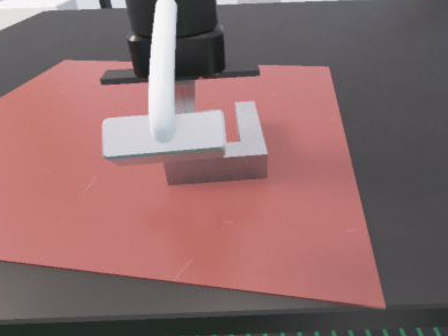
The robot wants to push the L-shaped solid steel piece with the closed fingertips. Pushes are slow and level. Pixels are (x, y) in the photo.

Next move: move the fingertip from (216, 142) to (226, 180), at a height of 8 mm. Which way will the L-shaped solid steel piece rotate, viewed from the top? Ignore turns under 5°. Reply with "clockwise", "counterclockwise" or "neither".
counterclockwise
